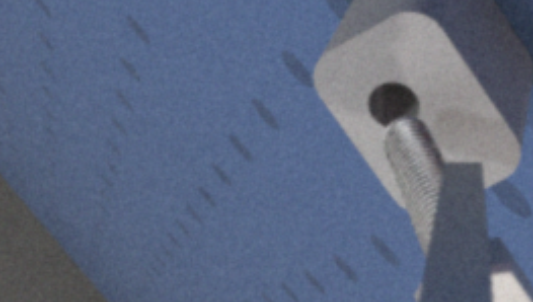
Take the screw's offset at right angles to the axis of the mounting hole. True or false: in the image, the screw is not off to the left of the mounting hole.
True
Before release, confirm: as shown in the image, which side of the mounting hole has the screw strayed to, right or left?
Right
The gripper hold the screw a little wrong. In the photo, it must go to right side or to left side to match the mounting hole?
Left side
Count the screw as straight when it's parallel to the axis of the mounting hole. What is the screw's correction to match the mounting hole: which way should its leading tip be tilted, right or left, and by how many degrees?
Right, 19 degrees
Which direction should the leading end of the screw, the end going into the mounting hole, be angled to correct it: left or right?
right
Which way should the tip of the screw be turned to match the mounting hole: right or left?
Right
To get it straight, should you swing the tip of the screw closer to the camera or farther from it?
closer
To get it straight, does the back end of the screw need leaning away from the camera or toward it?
Away from the camera
